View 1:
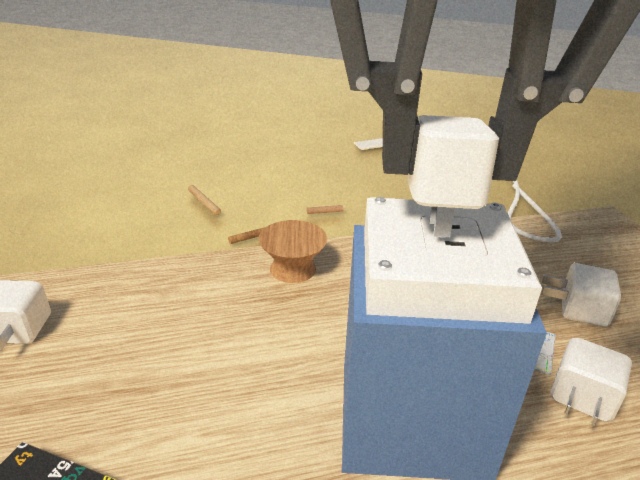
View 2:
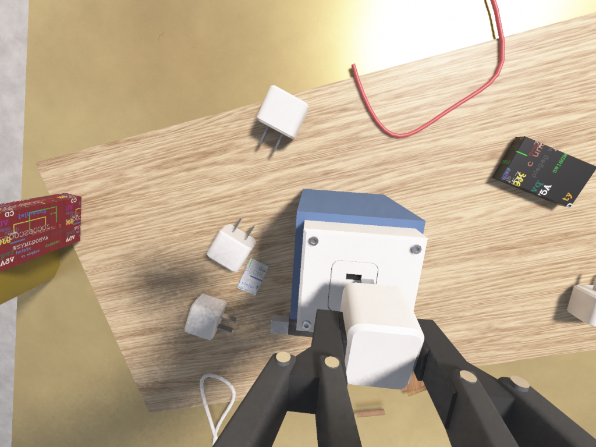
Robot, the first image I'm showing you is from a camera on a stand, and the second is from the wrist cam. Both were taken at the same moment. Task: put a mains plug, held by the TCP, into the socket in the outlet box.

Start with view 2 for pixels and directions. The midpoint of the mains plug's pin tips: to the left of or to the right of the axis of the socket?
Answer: Right
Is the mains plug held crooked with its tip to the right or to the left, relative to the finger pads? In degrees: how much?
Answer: 0 deg
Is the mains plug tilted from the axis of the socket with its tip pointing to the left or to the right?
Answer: Right
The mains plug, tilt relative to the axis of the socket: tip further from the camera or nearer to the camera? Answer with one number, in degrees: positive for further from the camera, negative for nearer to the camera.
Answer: -8
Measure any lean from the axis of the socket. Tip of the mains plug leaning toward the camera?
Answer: Yes
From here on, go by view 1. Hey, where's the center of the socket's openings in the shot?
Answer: (452, 235)
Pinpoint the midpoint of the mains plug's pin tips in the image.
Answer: (439, 230)
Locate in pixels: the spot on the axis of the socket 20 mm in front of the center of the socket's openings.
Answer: (461, 191)
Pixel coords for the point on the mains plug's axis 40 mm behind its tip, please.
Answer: (453, 131)
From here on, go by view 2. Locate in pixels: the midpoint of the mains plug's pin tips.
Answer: (364, 289)
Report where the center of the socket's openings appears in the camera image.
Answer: (352, 288)
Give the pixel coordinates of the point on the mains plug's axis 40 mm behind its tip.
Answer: (379, 355)
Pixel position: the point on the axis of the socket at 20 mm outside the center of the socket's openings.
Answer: (358, 309)
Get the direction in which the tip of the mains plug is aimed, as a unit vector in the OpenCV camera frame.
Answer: [0.08, -0.41, 0.91]
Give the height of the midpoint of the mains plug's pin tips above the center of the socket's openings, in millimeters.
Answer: 2.3 mm
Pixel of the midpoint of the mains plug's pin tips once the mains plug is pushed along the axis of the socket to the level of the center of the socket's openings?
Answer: (364, 287)
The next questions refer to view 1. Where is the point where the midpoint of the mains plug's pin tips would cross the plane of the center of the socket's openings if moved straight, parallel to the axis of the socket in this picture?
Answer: (438, 235)
